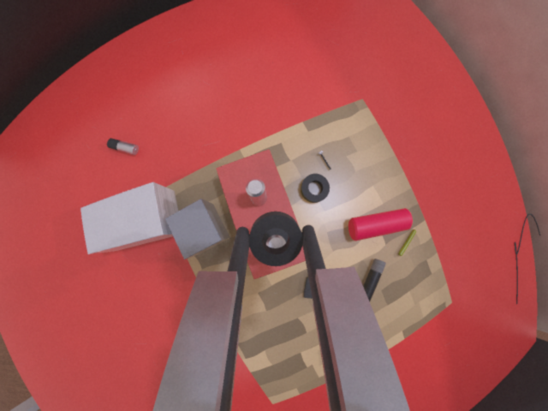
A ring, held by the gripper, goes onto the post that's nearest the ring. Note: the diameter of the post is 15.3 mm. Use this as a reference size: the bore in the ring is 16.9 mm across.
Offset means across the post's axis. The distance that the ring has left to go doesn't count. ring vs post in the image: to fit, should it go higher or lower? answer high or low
low
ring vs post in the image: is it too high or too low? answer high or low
high
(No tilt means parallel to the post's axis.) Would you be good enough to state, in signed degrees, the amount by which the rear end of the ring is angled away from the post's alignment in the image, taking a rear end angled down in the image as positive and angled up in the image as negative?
+19°
